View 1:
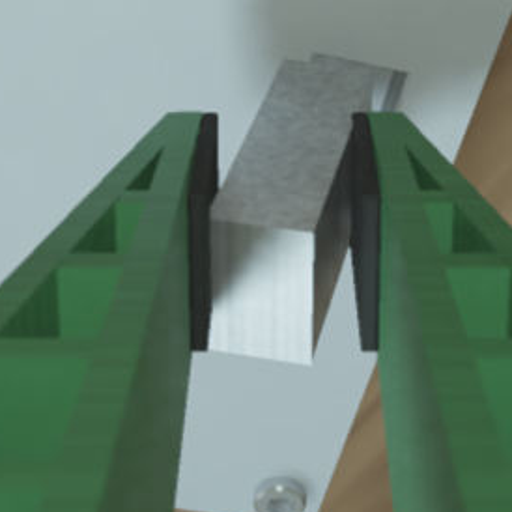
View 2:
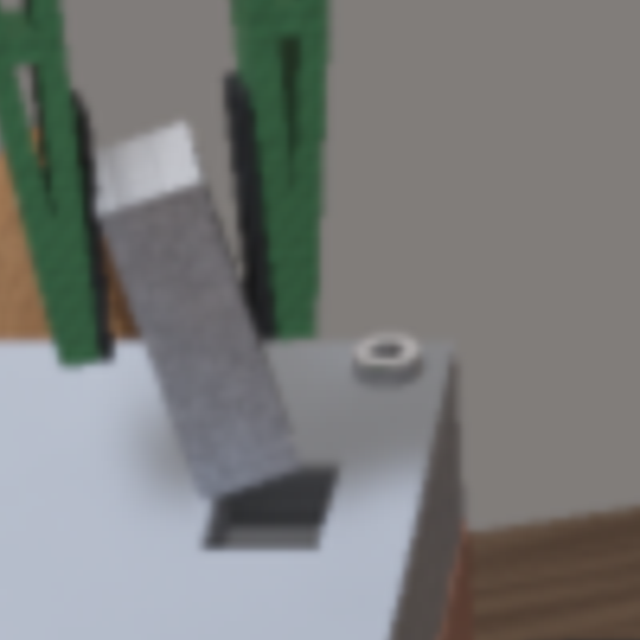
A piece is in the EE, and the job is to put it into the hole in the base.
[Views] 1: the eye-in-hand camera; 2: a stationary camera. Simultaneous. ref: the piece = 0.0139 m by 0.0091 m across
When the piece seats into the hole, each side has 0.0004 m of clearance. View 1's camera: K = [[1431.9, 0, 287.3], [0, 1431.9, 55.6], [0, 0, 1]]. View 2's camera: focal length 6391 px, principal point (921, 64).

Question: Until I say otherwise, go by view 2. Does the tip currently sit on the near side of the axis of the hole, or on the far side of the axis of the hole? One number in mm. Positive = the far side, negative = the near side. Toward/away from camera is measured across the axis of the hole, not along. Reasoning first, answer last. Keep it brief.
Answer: View 2: tip at (242, 452), hole at (270, 507)
View 1: tip at (326, 124), hole at (342, 123)
Let g be the gap along the axis, d the offset away from view 2's camera, and s the offset to the right in view 2
s ≈ -2.1 mm
In view 2 it looks 4.9 mm out along the axis: 0.88 g + 0.48 d = 4.9
In view 1 it looks 0.0 mm out along the axis: 0.57 g - 0.81 d + 0.14 s = 0.0
Solving: g = 4.2 mm, d = 2.6 mm
So: 2.6
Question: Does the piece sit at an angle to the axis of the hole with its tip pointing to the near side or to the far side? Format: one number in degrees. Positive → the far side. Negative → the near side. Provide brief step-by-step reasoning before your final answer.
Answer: If it were straight, the piece would be seen about 62° from end-on
It's seen about 65° from end-on
Its tail end leans 65 - 62 = 3° to the far side, so its tip points to the near side
So: -3
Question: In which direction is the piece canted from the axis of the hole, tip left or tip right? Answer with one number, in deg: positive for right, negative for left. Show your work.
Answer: Tip at (242, 452)
20 mm back along its center line: (172, 252)
If it were straight, that would be at (228, 246)
The difference has a component of 56.8 px left
At about 11.74 px/mm, that's 56.8 / 11.74 = 4.8 mm
Its tail end leans asin(4.8 / 20) = 14° that way, so its tip points right
So: 14
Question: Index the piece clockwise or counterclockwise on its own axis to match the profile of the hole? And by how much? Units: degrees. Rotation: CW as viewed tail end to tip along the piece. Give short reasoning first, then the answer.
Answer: Across its tip, its midline runs from (192, 469) to (292, 435)
Matched to the hole, that would run from (193, 463) to (292, 441)
So it's rolled about 14° counterclockwise
So: 14° clockwise
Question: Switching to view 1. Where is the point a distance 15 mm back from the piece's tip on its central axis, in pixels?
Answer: (294, 205)
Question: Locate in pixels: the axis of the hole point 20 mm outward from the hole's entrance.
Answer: (352, 245)
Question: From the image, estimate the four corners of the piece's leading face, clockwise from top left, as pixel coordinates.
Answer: (283, 58), (373, 69), (368, 187), (282, 175)
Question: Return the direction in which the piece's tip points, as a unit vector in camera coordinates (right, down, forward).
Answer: [0.22, -0.46, 0.86]
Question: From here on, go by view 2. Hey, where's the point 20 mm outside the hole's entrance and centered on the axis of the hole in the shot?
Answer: (257, 302)
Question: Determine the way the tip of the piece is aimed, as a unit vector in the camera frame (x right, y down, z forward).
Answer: [0.26, 0.88, 0.40]
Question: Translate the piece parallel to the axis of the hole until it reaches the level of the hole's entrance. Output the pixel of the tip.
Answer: (245, 494)
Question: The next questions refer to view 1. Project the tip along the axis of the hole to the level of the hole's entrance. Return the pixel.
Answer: (325, 101)
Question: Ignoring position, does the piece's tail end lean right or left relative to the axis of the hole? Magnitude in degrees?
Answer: 13° left
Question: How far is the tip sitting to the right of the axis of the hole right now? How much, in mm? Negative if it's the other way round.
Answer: -1.7
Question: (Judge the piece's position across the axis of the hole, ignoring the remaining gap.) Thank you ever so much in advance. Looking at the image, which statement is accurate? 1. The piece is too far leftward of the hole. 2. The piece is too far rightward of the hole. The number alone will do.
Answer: 1
